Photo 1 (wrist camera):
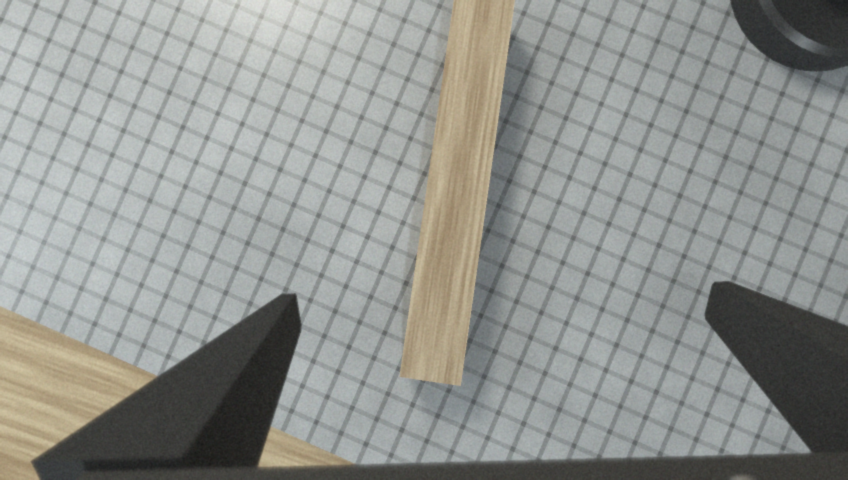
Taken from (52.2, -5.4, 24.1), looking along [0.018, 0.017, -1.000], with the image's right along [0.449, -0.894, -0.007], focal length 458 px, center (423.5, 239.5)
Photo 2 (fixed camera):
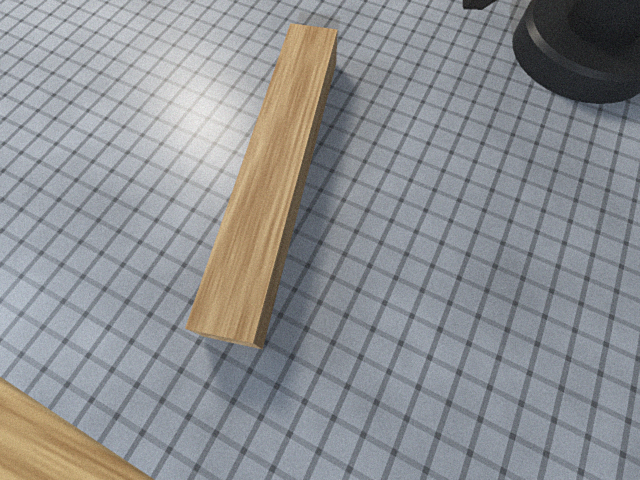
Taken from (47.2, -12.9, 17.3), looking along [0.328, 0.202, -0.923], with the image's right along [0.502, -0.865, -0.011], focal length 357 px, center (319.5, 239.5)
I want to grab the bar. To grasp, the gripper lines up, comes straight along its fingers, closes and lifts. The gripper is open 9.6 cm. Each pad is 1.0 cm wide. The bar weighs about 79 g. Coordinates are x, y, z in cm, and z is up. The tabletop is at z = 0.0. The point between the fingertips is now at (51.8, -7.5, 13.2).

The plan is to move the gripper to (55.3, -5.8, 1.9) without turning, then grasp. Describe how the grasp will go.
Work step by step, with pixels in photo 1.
Open fingertips: (365, 199) and (564, 193)
Their height above the table: 1.9 cm
Way in: clear.
The fingers overlap it by 0.8 cm from their tips.
Width at the pads: 3.0 cm
Once gripped, the pads press on it about 10° from head-on.
Weight: about 79 g
Center of mass: (456, 189)
The pads can hold that.
Answer: It's held firmly, and lifts cleanly.
